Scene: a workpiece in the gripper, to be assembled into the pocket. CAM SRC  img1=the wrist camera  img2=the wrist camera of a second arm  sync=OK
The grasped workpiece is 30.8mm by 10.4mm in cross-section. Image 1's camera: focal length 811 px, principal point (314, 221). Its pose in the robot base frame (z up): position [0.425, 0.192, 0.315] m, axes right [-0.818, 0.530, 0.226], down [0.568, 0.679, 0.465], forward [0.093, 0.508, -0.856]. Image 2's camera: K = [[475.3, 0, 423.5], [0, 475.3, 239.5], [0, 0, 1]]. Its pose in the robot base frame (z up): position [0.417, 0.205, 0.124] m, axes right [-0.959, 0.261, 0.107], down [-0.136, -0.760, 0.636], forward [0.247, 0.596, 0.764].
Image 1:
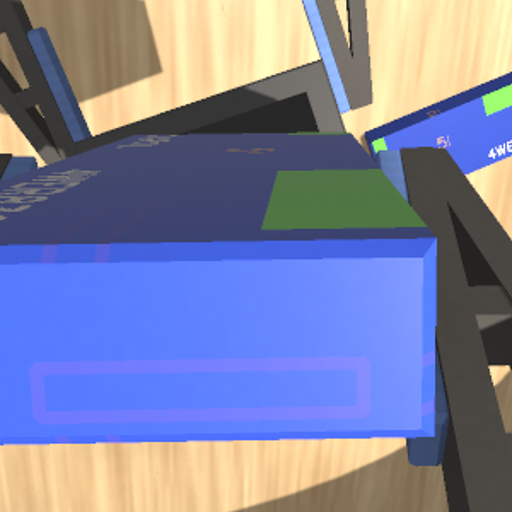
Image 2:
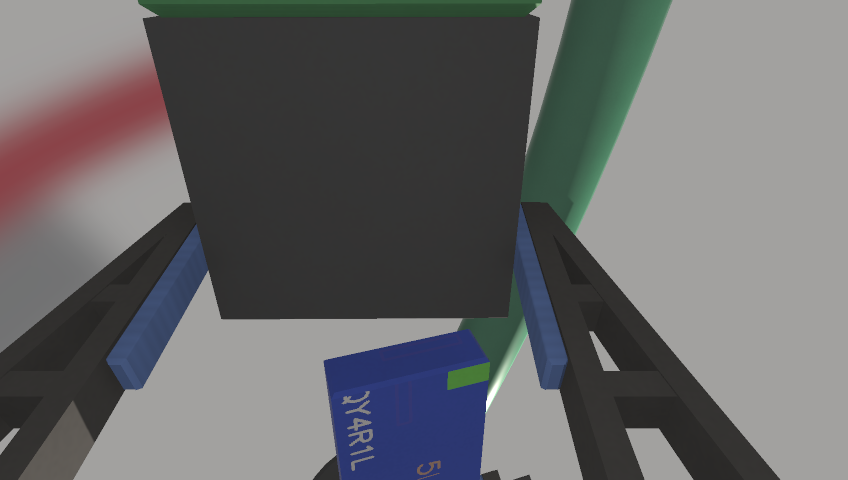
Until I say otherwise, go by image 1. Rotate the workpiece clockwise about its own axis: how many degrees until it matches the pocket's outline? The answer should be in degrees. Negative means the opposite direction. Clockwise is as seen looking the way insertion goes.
-18
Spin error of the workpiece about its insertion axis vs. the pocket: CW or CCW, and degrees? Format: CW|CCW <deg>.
CW 18
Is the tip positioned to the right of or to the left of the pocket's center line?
Right
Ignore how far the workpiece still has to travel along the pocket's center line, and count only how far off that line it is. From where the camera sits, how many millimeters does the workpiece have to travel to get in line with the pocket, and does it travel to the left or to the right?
5.4 mm, to the left
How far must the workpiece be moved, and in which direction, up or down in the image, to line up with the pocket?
1.9 mm down
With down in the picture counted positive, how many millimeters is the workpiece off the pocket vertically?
-1.9 mm
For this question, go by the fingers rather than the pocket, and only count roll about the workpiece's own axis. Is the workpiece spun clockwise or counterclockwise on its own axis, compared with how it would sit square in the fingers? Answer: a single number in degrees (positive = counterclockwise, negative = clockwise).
0
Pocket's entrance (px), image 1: (219, 168)
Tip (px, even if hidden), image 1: (243, 169)
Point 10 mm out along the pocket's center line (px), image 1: (213, 175)
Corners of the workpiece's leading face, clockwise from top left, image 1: (140, 140), (344, 136), (345, 197), (143, 201)
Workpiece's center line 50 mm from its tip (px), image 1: (199, 236)
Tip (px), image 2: (406, 358)
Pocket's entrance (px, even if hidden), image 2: (371, 278)
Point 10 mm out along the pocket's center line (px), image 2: (374, 323)
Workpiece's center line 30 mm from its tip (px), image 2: (409, 458)
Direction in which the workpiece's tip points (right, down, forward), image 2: [0.00, -0.87, -0.49]
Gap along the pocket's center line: 18.5 mm
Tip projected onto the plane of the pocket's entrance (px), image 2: (404, 278)
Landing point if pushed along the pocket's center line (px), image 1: (252, 156)
